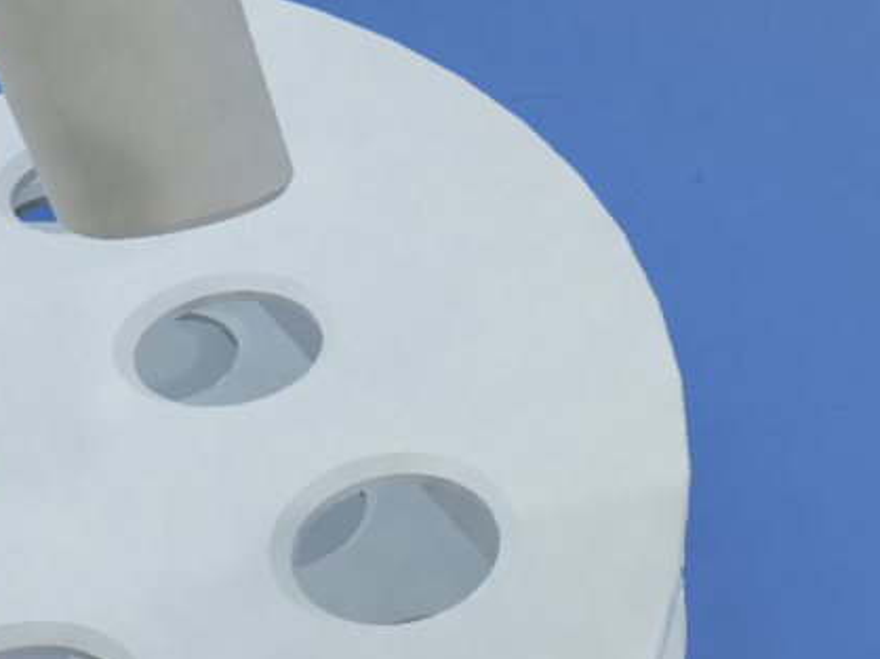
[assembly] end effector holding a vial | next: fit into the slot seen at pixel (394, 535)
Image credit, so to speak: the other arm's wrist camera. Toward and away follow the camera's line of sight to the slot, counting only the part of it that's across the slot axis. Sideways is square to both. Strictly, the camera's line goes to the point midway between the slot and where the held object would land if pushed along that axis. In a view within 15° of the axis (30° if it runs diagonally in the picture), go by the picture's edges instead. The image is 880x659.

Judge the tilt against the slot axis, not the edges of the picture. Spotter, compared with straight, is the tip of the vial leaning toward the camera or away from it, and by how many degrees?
Toward the camera, 19.6°

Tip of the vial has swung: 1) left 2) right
2

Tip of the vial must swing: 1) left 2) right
1

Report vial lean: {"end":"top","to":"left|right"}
{"end":"top","to":"left"}

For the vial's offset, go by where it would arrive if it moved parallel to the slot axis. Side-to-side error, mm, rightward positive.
-10 mm

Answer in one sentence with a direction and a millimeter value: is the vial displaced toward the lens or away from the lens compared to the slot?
It is displaced 13 mm away from the lens.
